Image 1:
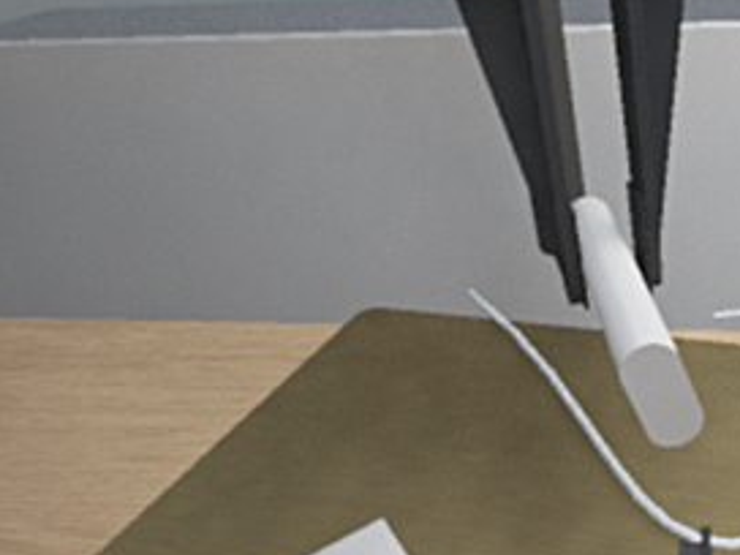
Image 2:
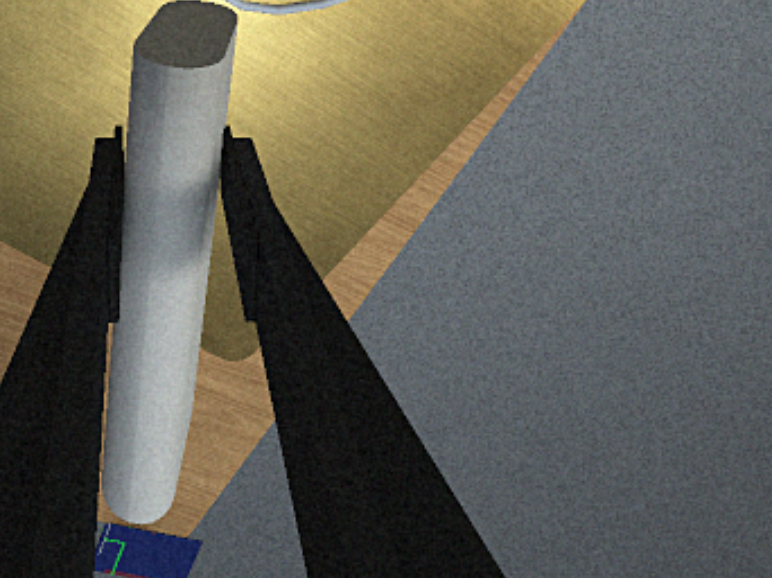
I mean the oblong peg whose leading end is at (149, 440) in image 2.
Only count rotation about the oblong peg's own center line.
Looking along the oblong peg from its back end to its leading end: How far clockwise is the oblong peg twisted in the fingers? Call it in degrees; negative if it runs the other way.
15
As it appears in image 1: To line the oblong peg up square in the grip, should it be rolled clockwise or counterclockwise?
clockwise
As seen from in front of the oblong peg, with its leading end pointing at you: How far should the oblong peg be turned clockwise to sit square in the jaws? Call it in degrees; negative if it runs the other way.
15
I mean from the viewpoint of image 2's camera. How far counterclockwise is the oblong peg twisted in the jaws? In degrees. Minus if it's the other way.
-15
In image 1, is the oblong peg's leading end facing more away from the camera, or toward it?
toward
